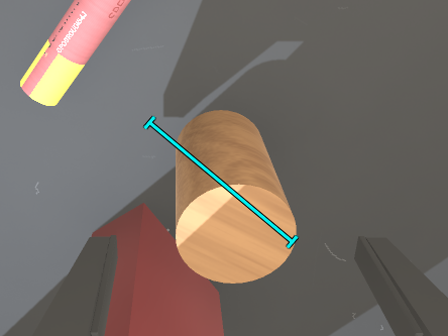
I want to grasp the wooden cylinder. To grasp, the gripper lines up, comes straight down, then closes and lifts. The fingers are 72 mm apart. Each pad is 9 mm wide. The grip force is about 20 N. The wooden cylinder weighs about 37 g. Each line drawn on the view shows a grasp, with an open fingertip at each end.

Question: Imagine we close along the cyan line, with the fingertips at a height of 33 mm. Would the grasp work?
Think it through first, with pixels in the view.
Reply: Open fingertips: (149, 122) and (292, 241)
Way in: clear.
The fingers overlap it by 25 mm from their tips.
Width at the pads: 36 mm
Once gripped, the pads press on it head-on.
Weight: about 37 g
Center of mass: (226, 186), 2 mm horizontally from the middle of where it's gripped
The pads can hold that.
Answer: Yes.
